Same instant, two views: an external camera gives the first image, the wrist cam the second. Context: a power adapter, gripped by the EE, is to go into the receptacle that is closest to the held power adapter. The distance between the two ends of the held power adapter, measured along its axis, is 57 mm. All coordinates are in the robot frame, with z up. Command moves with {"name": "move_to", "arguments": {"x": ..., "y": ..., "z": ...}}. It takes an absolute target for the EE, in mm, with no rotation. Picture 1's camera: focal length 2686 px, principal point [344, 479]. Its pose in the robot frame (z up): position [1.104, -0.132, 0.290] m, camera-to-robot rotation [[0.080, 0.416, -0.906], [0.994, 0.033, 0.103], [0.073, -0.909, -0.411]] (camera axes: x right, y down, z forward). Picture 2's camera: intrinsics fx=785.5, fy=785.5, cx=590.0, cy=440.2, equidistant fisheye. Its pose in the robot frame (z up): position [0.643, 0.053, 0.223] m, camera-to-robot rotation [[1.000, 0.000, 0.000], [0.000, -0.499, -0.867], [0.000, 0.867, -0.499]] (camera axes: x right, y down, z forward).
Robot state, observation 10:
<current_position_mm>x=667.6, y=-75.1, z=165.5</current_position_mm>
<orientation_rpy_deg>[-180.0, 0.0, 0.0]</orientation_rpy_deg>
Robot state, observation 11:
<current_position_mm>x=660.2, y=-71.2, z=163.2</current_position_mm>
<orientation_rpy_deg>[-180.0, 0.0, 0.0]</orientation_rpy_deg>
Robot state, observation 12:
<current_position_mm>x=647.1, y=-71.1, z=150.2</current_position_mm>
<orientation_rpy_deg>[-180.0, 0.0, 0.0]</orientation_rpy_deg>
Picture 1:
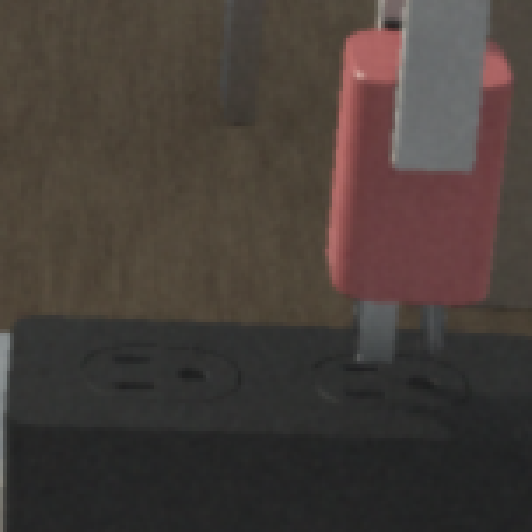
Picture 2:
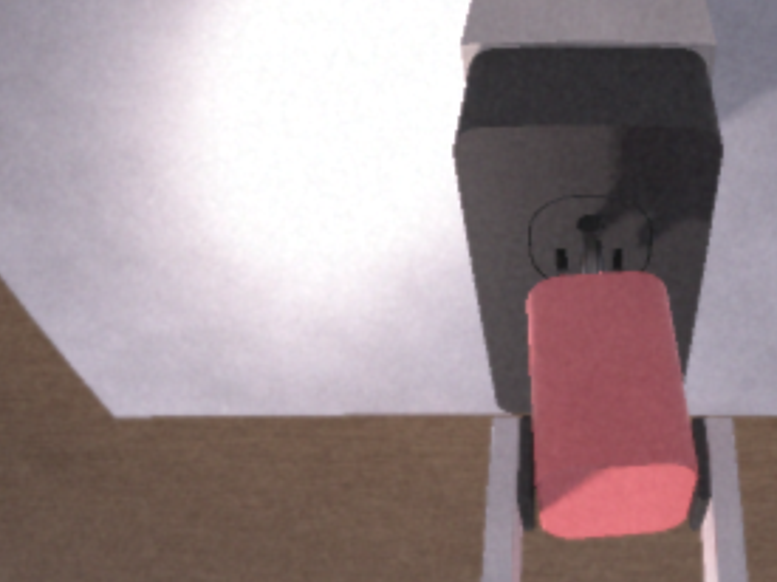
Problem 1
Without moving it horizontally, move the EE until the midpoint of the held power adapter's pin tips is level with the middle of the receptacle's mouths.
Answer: {"name": "move_to", "arguments": {"x": 647.1, "y": -71.1, "z": 143.5}}
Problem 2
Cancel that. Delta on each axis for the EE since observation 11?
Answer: x=-13.1, y=0.1, z=-13.0
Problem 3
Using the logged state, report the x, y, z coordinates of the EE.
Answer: x=647.1, y=-71.1, z=150.2
